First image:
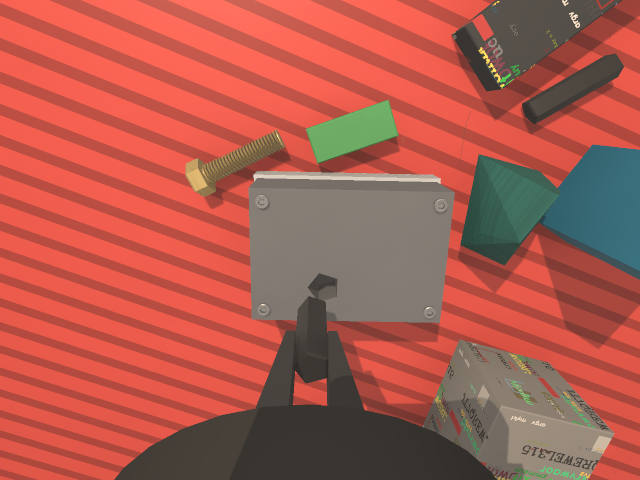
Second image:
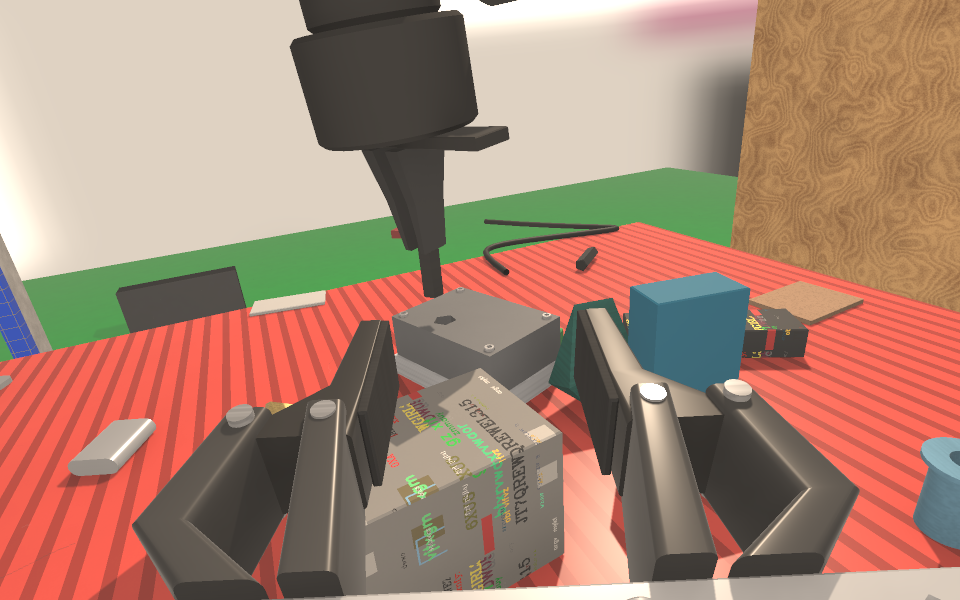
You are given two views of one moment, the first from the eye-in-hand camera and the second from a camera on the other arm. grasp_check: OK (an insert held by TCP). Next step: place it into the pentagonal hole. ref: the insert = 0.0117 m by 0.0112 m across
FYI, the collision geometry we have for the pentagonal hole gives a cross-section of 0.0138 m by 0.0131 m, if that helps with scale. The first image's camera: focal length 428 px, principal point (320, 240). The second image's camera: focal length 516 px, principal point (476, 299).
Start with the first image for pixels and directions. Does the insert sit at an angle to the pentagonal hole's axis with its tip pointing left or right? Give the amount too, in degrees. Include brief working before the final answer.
Tip at (313, 308)
30 mm back along its center line: (312, 347)
If it were straight, that would be at (312, 347)
The difference has a component of 0.0 px left
At about 2.94 px/mm, that's 0.0 / 2.94 = 0.0 mm
Its rear end leans asin(0.0 / 30) = 0° that way
Answer: 0°
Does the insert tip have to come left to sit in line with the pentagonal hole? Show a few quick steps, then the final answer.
Tip at (313, 308), pentagonal hole at (323, 287)
Gap along the axis ≈ 16.1 mm
Pushed straight in, it lands at (313, 292)
Its miss has a component of 10.6 px left
Scale that way ≈ 2.26 px/mm
Offset = 10.6 / 2.26 = 4.7 mm
Answer: No
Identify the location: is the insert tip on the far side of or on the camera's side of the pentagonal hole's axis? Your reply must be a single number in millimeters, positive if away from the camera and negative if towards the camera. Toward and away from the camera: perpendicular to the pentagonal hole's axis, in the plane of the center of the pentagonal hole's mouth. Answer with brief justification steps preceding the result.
The first image: tip at (313, 308), pentagonal hole at (323, 287)
The second image: tip at (433, 295), pentagonal hole at (444, 320)
Let g be the gap along the axis, d the offset away from the first image's camera, and s the offset to the right in the first image
s ≈ -4.7 mm
In the first image it looks 8.2 mm out along the axis: 0.39 g + 0.92 d + 0.03 s = 8.2
In the second image it looks 15.5 mm out along the axis: 0.91 g - 0.27 d - 0.31 s = 15.5
Solving: g = 16.1 mm, d = 2.2 mm
Answer: 2.2
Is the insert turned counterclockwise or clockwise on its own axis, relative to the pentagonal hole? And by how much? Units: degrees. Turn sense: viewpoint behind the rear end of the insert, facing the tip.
0°
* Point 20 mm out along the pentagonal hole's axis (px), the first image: (324, 307)
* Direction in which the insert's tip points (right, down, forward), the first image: [-0.01, -0.28, 0.96]
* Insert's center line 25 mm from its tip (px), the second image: (428, 255)
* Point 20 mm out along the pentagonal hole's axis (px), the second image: (441, 289)
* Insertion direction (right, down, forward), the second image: [0.08, 0.92, 0.38]
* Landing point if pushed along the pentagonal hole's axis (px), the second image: (436, 319)
